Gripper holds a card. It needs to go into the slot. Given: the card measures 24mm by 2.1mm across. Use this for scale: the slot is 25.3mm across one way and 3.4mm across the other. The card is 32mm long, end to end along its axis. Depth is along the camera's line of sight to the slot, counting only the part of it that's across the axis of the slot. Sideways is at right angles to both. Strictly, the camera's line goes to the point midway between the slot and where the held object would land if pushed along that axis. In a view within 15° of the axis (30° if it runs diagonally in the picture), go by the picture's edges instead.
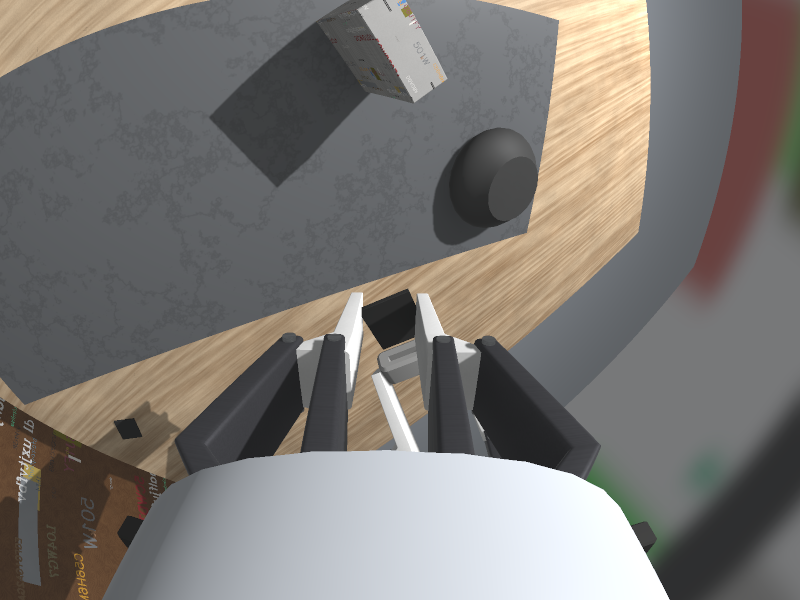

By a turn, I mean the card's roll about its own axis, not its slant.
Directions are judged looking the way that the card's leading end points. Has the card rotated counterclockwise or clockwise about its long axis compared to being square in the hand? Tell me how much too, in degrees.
13° counterclockwise
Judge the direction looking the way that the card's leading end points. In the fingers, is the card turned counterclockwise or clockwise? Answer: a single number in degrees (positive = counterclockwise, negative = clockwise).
13
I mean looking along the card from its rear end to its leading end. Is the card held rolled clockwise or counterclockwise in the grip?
Counterclockwise
